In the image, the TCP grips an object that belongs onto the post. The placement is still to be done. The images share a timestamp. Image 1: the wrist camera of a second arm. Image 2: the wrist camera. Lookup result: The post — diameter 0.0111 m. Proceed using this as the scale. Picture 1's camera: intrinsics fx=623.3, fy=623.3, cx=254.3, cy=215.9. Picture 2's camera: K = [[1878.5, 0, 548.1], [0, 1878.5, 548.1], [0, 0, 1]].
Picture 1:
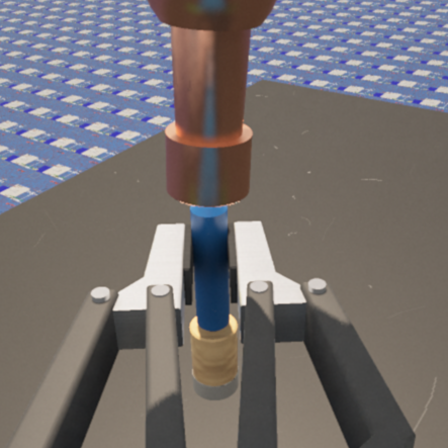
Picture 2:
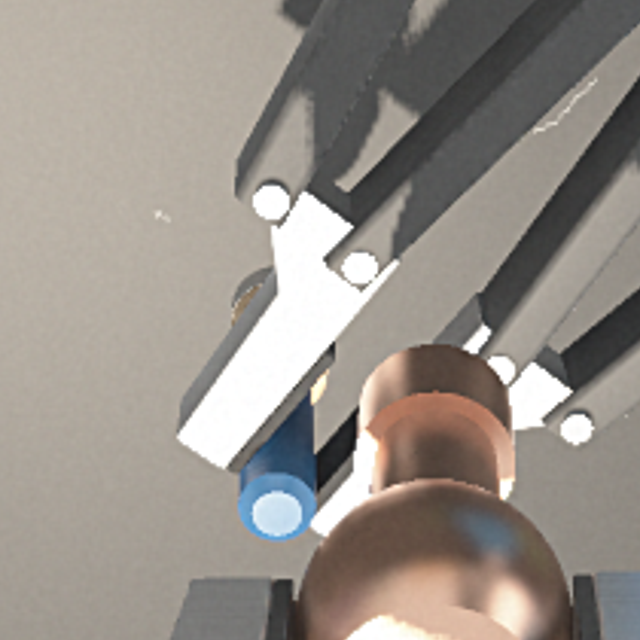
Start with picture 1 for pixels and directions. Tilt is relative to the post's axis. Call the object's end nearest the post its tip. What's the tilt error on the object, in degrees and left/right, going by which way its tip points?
3° left
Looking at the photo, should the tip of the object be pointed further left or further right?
It should be pointed further right.
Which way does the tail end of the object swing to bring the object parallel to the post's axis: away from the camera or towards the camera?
Towards
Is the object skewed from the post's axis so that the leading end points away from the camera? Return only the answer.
No
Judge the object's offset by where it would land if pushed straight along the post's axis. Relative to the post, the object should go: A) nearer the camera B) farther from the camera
B
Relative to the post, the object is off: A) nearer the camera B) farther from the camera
A
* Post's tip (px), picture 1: [208, 201]
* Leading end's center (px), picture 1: [208, 188]
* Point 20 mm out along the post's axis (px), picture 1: [206, 140]
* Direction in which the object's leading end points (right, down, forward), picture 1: [-0.05, 0.88, 0.47]
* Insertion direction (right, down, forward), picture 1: [0.00, 0.86, 0.51]
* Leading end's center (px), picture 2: [435, 412]
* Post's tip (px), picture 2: [277, 514]
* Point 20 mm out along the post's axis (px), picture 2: [276, 586]
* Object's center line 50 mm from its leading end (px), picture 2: [434, 625]
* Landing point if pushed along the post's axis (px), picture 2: [424, 340]
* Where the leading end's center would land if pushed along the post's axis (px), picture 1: [211, 268]
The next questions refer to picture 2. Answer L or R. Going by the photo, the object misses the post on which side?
R
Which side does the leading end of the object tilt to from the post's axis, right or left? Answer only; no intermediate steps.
Right
